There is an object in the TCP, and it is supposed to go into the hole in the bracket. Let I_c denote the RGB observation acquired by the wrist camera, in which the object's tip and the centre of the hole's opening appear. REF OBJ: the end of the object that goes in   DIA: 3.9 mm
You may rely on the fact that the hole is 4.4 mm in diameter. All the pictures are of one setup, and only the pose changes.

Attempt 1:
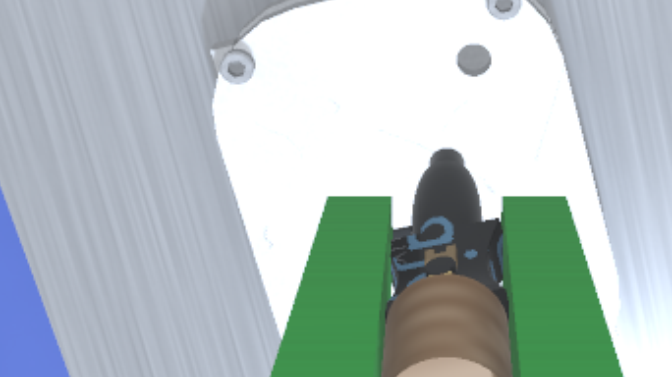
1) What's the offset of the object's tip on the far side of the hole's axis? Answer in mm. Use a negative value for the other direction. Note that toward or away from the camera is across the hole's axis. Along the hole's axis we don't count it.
+3

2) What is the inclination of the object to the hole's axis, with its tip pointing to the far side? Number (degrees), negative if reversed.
0
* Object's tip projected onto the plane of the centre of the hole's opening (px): (446, 79)

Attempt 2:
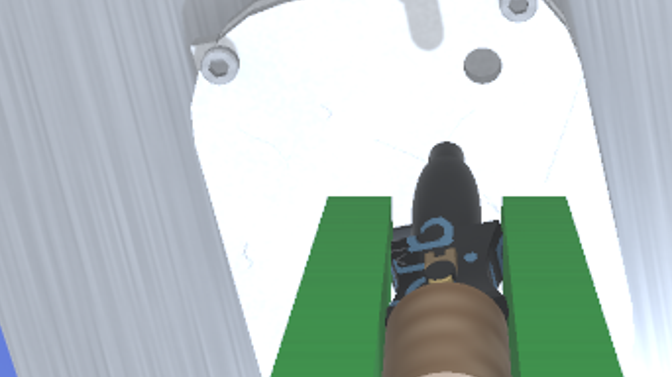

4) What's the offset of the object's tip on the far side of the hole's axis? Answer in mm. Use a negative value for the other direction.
+7

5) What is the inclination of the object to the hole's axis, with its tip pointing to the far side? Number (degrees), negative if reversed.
-3
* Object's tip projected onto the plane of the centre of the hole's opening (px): (446, 123)

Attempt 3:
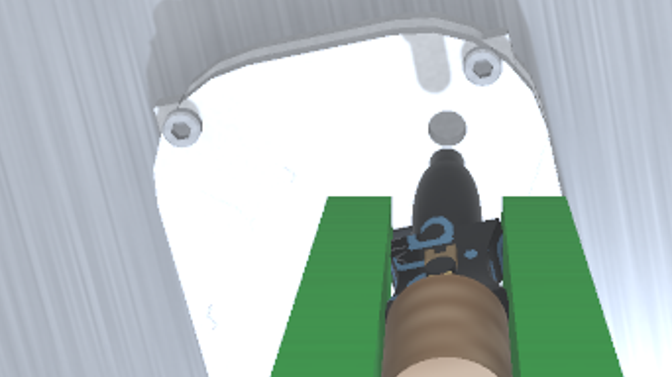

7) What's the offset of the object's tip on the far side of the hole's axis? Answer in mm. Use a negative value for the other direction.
+1

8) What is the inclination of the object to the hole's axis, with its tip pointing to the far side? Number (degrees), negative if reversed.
0
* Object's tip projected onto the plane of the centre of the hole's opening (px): (447, 140)

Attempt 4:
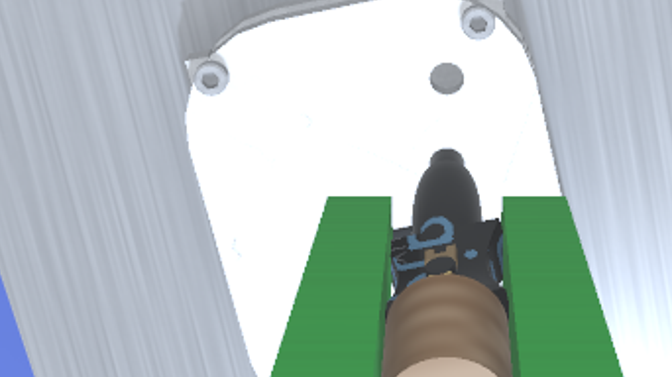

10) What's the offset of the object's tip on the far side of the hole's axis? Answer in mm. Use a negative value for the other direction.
0

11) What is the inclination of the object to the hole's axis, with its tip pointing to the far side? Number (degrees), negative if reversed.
0
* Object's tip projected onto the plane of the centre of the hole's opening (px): (446, 78)

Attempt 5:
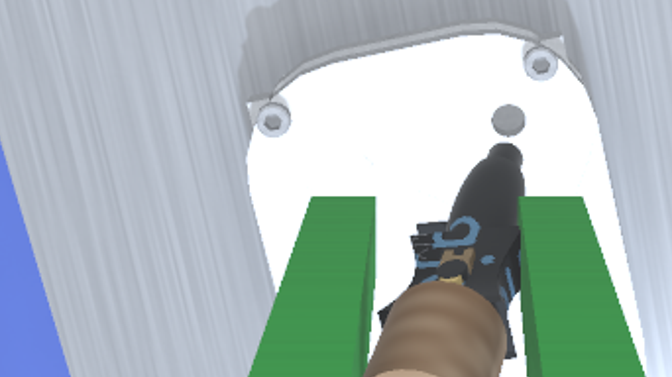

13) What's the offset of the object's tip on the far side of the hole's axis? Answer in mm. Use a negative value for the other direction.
-5

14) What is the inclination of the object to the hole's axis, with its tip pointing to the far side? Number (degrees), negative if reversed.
-4
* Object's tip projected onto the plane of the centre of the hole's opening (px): (497, 83)

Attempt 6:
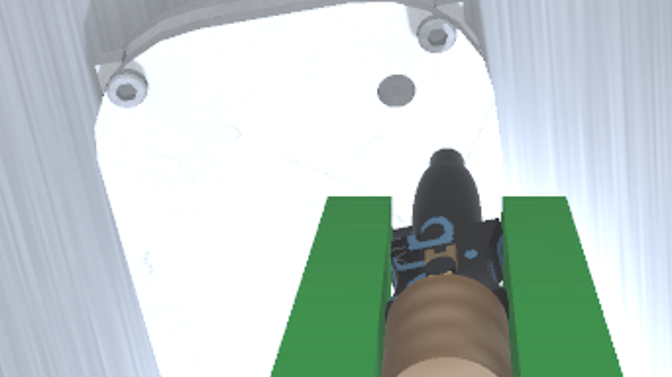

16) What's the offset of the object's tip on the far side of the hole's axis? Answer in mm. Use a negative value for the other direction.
+4

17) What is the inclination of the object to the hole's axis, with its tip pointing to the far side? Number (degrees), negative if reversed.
+10
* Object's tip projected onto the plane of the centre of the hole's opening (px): (437, 116)

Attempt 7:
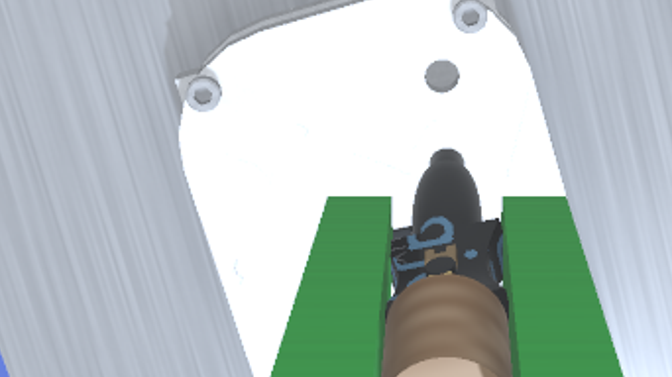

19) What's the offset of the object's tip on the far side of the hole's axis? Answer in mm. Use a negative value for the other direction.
+2

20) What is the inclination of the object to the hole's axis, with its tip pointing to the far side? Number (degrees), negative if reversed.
-3
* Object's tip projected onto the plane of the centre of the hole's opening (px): (434, 93)

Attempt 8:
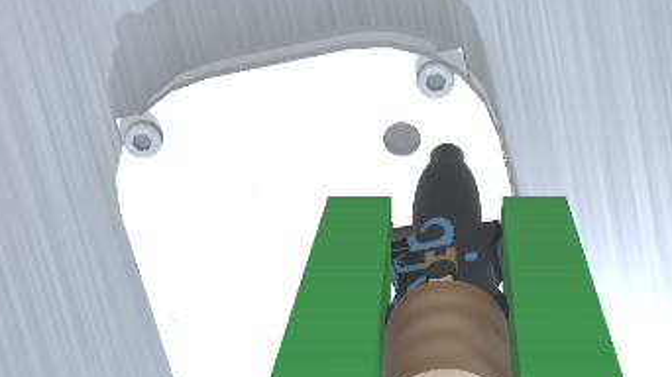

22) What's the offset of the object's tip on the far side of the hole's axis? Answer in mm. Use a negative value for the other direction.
-3

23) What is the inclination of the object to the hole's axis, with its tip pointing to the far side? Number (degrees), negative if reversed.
0
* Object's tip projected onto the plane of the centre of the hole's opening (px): (446, 121)
